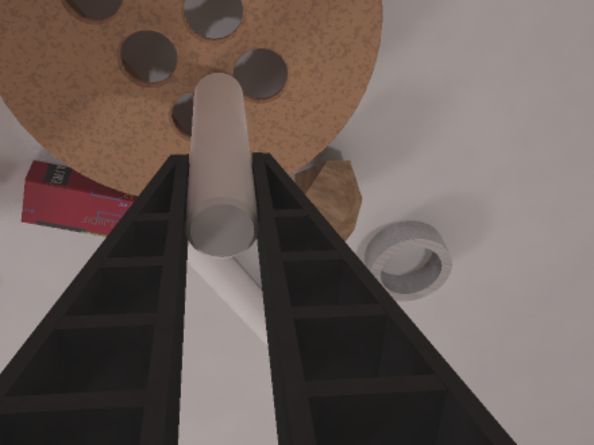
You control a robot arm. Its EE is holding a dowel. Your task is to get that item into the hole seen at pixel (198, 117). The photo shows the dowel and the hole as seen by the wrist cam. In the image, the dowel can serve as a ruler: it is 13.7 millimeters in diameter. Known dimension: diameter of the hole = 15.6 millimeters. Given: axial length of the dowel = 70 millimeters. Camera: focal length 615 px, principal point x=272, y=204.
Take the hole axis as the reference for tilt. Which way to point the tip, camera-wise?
Toward the camera.
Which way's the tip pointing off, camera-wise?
Away from the camera.
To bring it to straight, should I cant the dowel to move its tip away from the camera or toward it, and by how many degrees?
Tip toward the camera, 5°
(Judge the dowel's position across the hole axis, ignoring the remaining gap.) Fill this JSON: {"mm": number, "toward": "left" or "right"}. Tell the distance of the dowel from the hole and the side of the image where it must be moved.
{"mm": 5.7, "toward": "left"}
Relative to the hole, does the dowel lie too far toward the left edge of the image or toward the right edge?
It lies too far toward the right edge.
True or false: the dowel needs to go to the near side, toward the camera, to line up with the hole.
False
